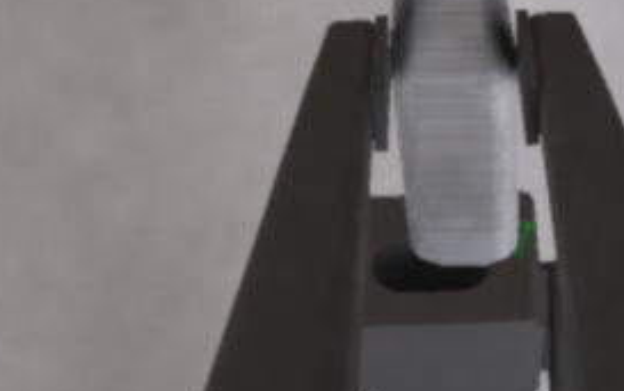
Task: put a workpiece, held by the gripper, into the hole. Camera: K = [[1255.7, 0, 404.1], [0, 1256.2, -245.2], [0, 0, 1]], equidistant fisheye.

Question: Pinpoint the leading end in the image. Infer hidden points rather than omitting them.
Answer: (464, 253)

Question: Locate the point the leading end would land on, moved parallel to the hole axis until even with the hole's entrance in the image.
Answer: (465, 285)

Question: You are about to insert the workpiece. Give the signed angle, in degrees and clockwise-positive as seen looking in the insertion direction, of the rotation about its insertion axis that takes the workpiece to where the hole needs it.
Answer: -3°

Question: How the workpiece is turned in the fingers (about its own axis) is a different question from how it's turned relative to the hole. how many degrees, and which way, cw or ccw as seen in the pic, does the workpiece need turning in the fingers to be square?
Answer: 3° ccw

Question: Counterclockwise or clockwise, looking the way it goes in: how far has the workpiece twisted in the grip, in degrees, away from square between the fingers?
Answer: clockwise, 3 degrees

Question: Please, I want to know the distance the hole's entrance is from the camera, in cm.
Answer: 20.7 cm

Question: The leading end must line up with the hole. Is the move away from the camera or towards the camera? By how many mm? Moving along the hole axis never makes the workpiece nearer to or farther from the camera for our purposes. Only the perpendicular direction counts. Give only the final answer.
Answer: away, 4 mm

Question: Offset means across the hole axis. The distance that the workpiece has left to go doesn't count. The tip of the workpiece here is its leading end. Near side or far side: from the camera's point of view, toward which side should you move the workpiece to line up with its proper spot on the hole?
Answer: Far side

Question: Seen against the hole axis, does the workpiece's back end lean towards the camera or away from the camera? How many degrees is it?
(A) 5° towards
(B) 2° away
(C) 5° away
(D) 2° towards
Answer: D

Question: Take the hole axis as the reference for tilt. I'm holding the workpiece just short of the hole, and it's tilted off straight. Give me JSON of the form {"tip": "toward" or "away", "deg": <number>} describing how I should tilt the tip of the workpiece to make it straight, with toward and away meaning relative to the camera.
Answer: {"tip": "toward", "deg": 2}

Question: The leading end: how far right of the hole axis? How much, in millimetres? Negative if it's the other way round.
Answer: 5

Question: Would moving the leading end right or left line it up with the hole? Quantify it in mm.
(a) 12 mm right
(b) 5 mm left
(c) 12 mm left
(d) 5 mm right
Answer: b
